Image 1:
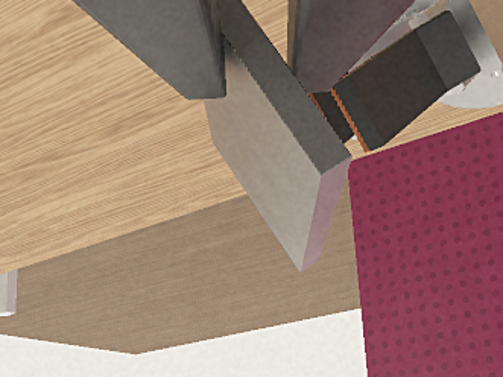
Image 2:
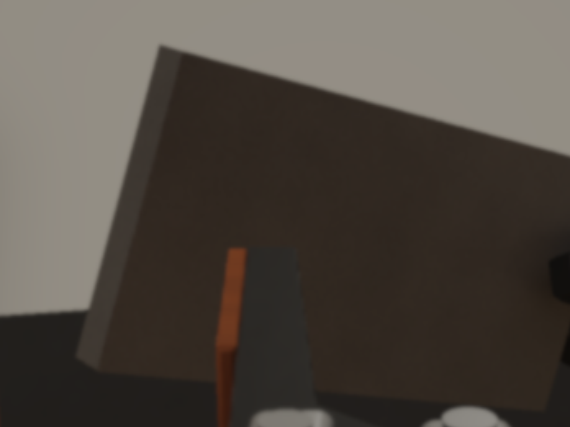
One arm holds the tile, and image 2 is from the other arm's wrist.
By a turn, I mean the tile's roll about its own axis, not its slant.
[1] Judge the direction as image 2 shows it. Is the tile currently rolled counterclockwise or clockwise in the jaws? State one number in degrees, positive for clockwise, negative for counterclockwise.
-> 30
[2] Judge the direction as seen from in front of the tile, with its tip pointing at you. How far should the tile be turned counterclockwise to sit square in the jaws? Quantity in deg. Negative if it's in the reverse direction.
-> 30
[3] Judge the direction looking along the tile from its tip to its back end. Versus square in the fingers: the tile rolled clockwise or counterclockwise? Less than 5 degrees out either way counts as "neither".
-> clockwise
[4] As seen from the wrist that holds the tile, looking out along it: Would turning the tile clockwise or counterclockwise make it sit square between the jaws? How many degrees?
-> clockwise, 30 degrees
